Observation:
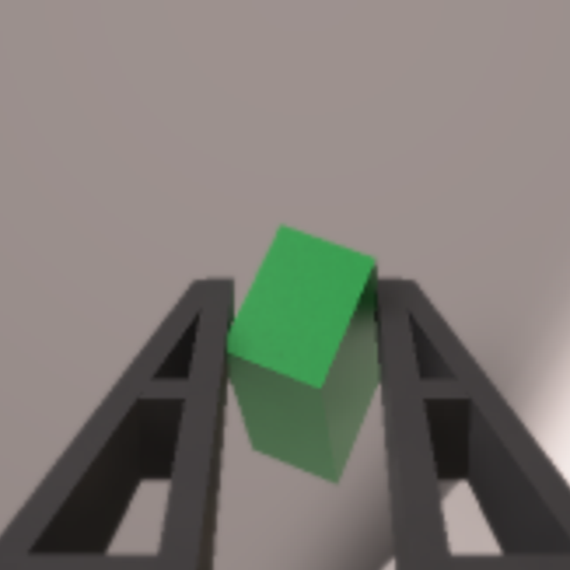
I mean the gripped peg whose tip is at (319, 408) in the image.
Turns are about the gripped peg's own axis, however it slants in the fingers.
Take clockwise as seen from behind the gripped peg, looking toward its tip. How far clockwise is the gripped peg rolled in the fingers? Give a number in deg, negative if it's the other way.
23.3
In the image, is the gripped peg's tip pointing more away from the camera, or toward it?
Away
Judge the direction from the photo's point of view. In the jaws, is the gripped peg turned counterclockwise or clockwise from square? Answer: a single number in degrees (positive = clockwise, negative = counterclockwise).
23.3
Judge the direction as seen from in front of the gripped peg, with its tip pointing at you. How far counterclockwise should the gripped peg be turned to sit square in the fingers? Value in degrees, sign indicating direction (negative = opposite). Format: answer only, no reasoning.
-23.3
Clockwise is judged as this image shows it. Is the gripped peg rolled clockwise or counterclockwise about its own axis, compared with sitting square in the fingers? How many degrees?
23.3 deg clockwise
